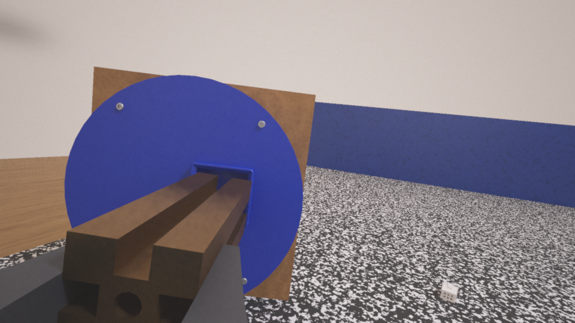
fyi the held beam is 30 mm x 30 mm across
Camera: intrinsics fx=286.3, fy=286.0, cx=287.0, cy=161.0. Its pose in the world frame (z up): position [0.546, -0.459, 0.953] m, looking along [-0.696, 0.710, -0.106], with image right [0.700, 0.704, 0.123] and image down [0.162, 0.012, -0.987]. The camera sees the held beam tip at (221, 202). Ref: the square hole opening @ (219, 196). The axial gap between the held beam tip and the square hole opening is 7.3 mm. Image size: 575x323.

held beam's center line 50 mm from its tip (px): (193, 233)
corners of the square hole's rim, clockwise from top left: (195, 168), (247, 174), (242, 224), (191, 218)
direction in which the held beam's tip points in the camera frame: [-0.01, -0.10, 1.00]
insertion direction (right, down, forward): [-0.01, -0.11, 0.99]
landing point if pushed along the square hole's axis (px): (224, 199)

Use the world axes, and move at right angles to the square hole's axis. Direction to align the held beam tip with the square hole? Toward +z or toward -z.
+z

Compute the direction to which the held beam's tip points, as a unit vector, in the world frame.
[-0.72, 0.70, -0.01]

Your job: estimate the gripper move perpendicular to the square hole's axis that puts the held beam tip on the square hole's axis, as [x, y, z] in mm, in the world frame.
[-2.1, -2.2, 1.4]

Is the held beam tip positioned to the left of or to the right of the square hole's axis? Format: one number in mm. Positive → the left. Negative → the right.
-3

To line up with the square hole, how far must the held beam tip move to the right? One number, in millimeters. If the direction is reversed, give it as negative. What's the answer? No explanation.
-3

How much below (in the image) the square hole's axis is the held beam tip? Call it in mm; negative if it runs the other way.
2

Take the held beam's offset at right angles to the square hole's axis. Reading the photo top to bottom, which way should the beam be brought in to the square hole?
Toward the top
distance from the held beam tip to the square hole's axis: 3 mm
